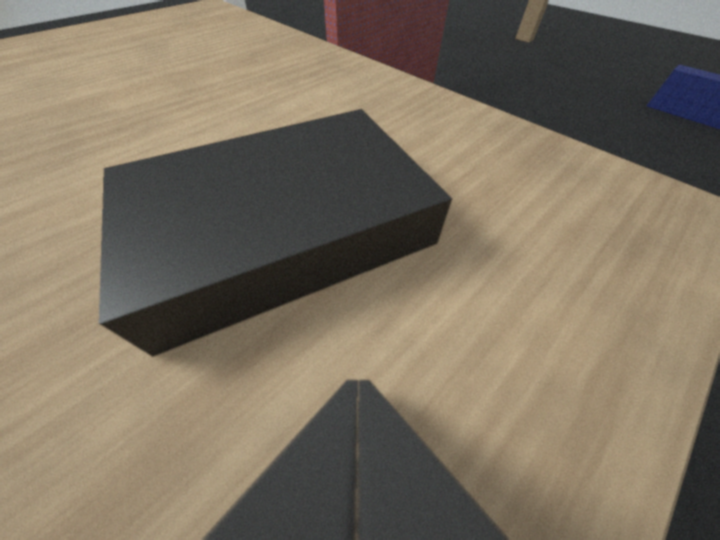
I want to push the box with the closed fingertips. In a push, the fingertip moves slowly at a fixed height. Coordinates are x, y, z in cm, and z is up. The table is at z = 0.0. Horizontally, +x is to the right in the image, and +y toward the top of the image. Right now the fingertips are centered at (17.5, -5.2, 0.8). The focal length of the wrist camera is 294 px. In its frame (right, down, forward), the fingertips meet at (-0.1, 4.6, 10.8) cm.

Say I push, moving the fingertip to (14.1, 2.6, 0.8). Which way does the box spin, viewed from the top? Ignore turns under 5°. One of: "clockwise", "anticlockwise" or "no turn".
no turn

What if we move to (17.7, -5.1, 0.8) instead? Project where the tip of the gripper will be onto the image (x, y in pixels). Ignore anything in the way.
(362, 392)

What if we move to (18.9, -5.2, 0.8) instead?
(395, 394)

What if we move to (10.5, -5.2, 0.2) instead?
(175, 398)
